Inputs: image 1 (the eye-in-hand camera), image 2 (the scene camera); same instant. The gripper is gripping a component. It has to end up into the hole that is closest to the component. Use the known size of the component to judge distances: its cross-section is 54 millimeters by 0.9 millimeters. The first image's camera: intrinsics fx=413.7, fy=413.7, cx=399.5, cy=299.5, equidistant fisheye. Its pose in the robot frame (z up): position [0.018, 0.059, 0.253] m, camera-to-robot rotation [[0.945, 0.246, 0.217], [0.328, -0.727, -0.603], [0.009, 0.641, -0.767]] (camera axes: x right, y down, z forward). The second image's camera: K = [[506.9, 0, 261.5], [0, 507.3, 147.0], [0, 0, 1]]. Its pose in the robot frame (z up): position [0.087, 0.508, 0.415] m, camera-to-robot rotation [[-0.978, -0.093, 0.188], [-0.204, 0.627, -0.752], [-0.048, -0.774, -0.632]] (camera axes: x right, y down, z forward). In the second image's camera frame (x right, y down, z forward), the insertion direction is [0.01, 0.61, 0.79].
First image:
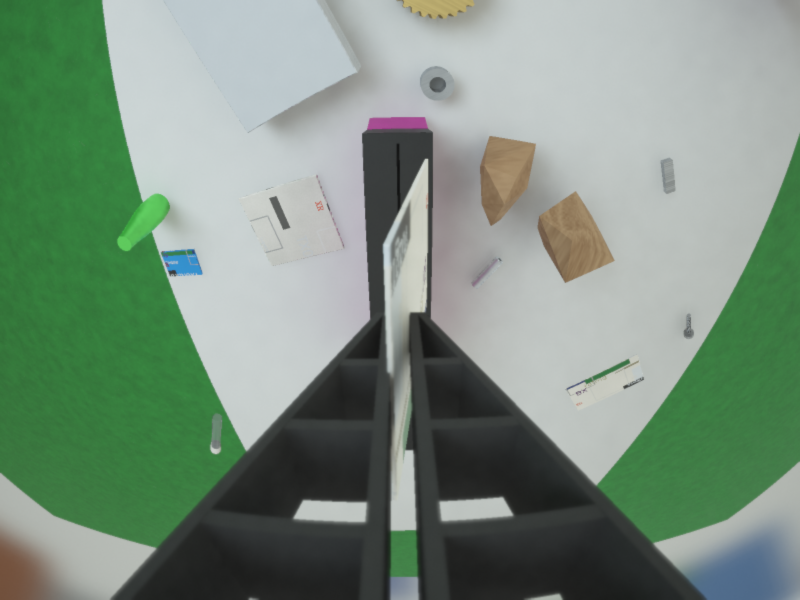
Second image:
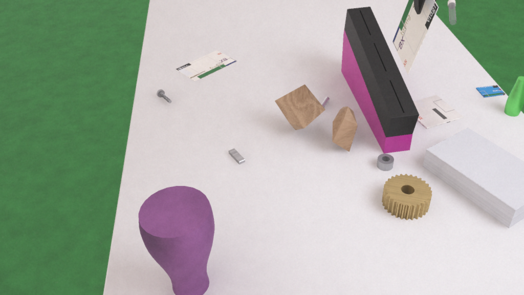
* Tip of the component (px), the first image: x=426, y=236
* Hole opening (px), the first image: x=398, y=198
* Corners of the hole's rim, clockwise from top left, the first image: x=396, y=145, x=399, y=145, x=401, y=248, x=398, y=249
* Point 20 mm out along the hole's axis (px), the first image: x=398, y=208
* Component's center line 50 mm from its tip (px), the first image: x=412, y=303
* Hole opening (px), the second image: x=396, y=96
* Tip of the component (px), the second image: x=400, y=57
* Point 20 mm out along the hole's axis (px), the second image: x=400, y=84
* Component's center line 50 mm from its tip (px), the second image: x=415, y=20
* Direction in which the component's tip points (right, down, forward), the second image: [-0.11, 0.63, 0.77]
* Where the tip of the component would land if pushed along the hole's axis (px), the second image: x=389, y=97
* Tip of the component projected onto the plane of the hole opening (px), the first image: x=417, y=196

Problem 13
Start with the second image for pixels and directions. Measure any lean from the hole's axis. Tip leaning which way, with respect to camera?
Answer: Toward the camera.

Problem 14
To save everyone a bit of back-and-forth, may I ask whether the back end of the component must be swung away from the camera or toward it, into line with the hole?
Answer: Toward

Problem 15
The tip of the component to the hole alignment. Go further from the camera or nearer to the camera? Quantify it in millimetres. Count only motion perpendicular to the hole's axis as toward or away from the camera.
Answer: Further, 5 mm

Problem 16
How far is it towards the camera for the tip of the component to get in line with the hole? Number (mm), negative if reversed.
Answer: -5

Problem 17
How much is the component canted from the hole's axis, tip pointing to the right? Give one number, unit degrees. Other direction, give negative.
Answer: -6

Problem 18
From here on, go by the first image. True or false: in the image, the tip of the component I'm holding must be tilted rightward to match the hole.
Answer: False

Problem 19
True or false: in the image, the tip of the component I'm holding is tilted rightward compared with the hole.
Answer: True
